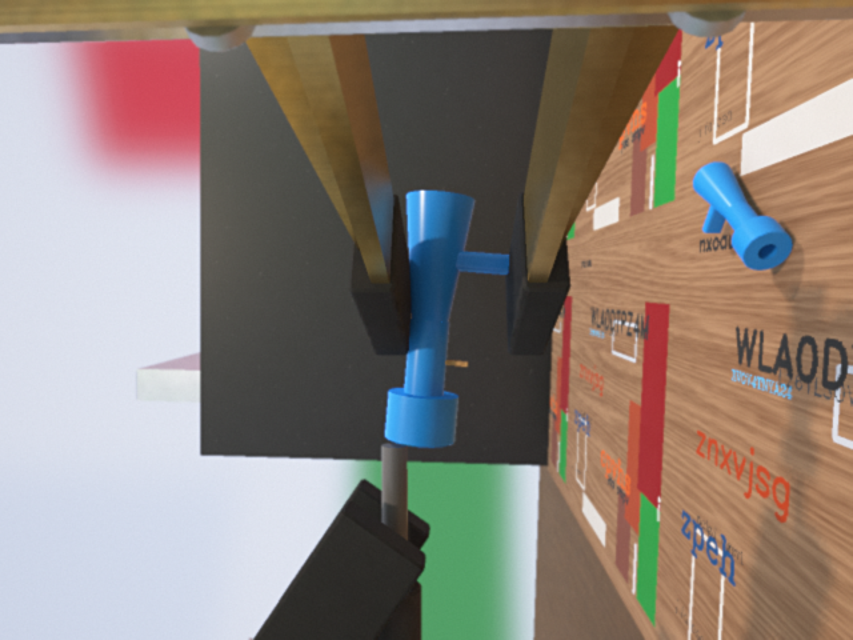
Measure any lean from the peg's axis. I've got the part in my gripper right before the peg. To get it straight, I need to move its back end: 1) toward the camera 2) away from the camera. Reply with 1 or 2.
2
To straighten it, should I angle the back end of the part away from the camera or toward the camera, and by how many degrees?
Away from the camera, 2 degrees
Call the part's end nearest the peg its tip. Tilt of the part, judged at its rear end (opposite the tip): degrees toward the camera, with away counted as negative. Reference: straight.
2°
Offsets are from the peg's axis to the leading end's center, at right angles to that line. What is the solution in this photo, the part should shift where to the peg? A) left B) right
A
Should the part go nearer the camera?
Yes
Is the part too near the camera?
No
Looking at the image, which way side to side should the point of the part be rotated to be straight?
Right
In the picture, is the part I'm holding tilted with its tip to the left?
Yes
